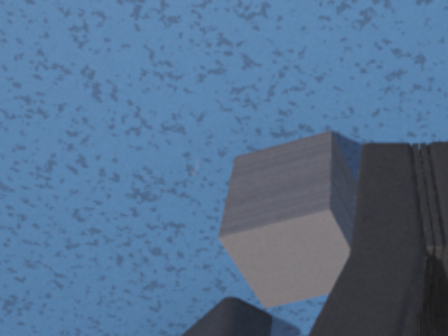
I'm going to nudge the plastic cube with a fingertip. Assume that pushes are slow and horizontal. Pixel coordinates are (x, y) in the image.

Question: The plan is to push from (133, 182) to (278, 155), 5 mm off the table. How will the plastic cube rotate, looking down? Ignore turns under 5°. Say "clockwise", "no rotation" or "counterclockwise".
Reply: clockwise
